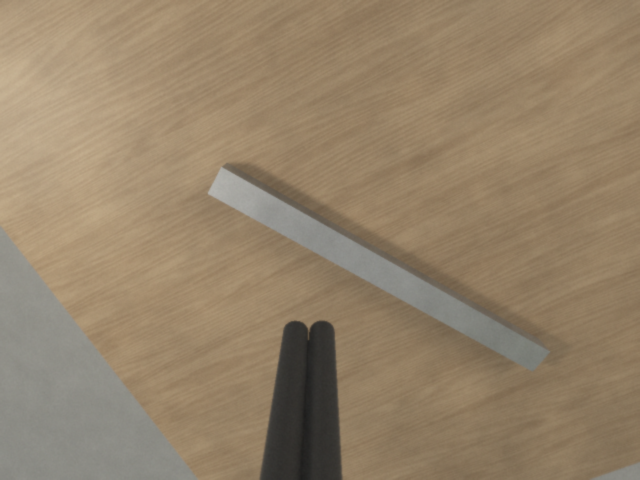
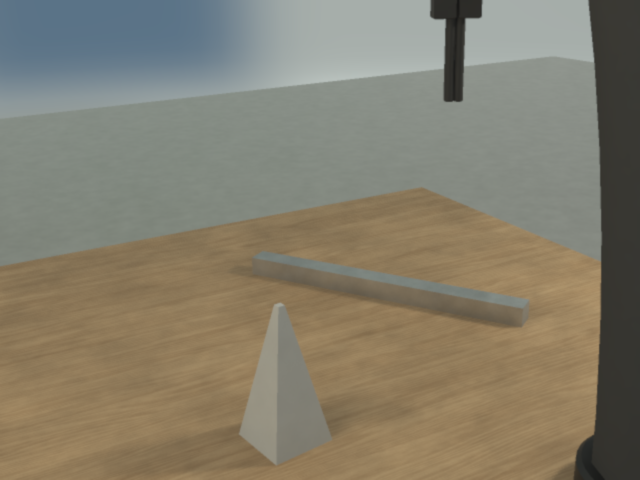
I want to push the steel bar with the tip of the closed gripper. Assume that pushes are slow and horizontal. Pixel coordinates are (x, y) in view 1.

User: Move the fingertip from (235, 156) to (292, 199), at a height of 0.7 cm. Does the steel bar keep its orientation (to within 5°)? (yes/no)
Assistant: yes
